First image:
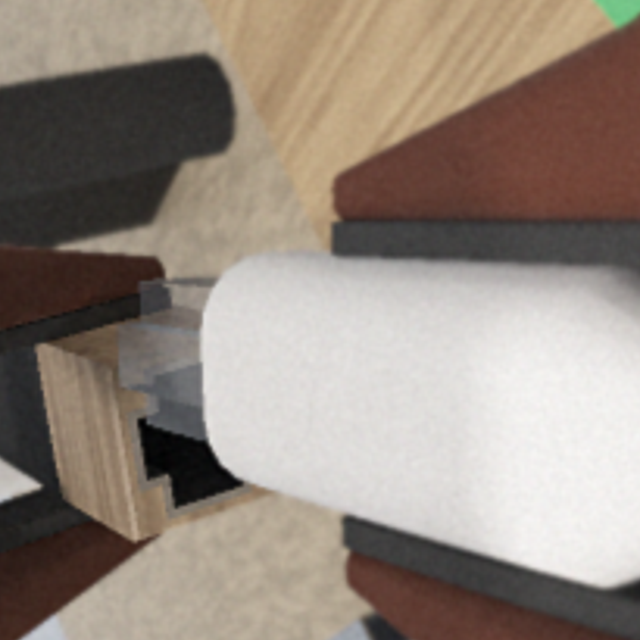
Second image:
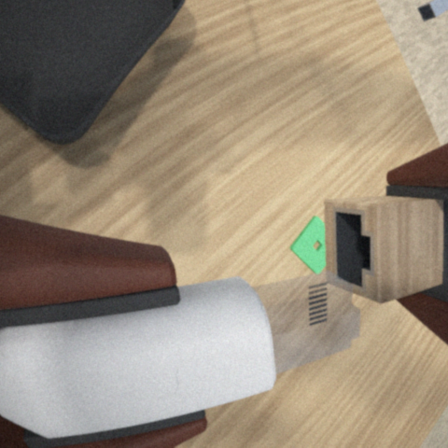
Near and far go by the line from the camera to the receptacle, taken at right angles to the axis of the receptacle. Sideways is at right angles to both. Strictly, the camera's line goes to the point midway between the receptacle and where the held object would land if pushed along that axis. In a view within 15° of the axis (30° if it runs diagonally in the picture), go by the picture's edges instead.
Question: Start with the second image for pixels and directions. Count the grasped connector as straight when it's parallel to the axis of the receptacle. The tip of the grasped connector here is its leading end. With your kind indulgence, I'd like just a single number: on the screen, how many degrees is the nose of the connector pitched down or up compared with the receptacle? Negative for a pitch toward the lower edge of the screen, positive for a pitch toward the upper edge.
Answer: +2°

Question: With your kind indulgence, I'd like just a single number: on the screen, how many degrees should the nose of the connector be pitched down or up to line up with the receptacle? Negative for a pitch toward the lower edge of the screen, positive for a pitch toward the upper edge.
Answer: -2°

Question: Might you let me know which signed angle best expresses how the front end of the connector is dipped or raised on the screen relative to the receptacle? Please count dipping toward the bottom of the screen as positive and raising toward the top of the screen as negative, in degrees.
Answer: -2°

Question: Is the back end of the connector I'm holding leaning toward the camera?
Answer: No.

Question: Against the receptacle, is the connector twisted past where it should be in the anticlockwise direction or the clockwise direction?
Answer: clockwise

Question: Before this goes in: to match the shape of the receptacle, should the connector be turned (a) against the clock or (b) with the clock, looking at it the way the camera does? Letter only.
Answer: a

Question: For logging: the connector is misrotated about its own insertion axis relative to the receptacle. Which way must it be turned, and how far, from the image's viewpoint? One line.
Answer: counterclockwise 8 degrees

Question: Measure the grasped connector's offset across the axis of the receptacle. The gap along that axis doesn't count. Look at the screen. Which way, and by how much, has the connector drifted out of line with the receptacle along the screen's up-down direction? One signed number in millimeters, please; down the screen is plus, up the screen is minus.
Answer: +9.6 mm

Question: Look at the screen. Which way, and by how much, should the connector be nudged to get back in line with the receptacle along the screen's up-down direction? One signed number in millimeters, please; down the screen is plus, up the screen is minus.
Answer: -9.6 mm

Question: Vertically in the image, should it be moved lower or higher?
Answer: Higher
